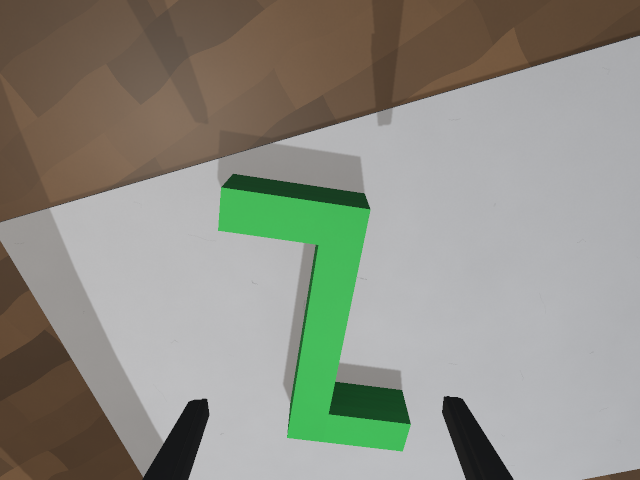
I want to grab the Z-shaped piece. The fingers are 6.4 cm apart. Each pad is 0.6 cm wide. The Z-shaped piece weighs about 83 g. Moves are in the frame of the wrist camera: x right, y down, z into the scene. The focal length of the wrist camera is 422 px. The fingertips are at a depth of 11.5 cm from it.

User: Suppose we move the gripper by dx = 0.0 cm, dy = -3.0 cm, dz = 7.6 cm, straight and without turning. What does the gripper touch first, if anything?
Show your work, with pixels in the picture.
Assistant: Path of the gripper's tip: [325, 405] to [323, 273]
Height above the table: 9.5 cm to 1.3 cm
Nothing is in the way.
Answer: Nothing

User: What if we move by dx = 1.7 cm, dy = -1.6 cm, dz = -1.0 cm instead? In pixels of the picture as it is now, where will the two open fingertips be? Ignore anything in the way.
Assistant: [266, 358] and [521, 355]

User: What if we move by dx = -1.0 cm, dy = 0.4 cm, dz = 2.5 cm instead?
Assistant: [198, 389] and [390, 387]

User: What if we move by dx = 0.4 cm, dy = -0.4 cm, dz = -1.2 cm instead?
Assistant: [211, 411] and [472, 408]

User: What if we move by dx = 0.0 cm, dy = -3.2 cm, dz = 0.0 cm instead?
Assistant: [207, 290] and [440, 287]

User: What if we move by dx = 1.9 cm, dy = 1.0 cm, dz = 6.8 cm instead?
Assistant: [292, 368] and [439, 366]

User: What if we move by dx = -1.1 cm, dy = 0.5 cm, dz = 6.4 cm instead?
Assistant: [221, 358] and [371, 356]

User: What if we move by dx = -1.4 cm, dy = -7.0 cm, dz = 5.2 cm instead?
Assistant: [206, 177] and [367, 175]

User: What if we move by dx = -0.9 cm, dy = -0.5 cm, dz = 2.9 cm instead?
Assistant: [203, 357] and [390, 355]
